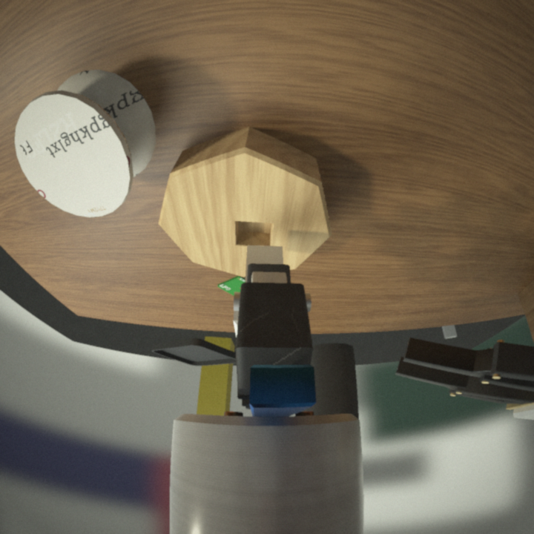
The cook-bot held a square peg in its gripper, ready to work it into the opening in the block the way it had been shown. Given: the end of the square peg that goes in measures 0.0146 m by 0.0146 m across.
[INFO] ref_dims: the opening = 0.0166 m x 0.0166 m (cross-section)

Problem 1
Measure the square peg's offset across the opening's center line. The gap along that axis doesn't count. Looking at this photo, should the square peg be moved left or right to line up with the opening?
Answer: It should be moved left.

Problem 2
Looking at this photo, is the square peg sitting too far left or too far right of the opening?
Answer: It's sitting too far right.
